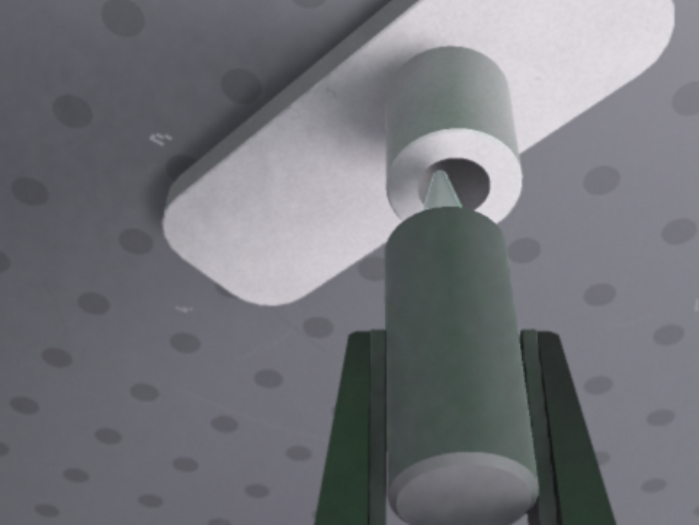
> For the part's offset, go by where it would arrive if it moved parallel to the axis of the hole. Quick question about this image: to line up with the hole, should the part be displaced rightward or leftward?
It should be displaced rightward.
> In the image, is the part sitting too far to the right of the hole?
No
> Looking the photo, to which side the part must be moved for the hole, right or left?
Right
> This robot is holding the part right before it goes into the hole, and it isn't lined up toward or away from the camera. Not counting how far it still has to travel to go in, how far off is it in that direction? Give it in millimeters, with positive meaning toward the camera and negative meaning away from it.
+3.8 mm
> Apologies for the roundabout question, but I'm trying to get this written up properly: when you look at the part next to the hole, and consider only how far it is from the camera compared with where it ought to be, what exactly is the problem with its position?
It's too close to the camera
